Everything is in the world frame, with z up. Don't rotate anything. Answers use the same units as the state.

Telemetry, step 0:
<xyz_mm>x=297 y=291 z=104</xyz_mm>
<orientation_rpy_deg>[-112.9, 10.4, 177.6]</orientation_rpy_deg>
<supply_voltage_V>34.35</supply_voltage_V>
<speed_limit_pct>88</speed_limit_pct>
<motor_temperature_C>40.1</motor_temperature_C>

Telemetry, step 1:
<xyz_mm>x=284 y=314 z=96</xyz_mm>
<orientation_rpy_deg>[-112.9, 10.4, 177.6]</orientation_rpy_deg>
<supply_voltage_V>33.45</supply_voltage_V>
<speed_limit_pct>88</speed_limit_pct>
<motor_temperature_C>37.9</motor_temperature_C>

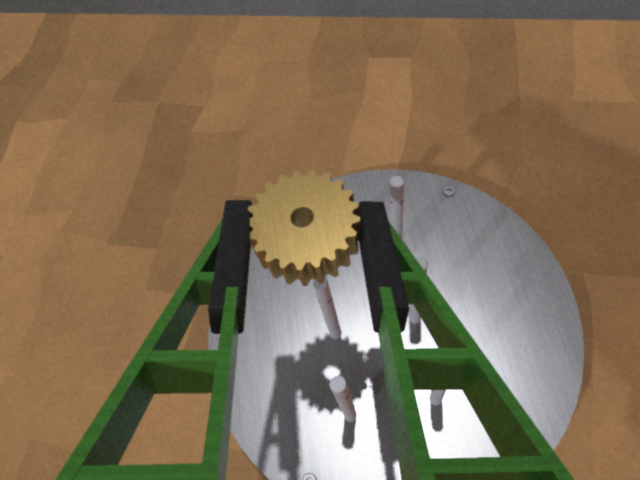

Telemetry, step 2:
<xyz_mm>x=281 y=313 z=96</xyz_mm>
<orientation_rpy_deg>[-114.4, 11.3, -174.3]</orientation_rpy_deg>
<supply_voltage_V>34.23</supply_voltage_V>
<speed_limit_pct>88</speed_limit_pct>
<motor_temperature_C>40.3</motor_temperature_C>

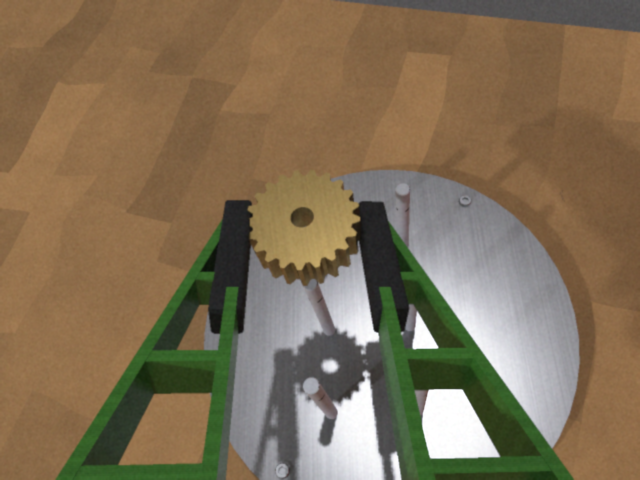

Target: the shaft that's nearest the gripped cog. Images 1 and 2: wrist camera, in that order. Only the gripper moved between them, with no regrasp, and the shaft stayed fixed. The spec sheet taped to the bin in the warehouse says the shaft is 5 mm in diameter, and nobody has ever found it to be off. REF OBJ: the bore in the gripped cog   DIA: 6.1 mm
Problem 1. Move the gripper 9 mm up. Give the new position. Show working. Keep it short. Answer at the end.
Now at x=281 y=313 z=96
Move by x=0 y=0 z=9
x: 281 + 0 = 281
y: 313 + 0 = 313
z: 96 + 9 = 105
Final answer: x=281 y=313 z=105

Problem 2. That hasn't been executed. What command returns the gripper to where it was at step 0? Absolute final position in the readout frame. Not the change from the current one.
x=297 y=291 z=104
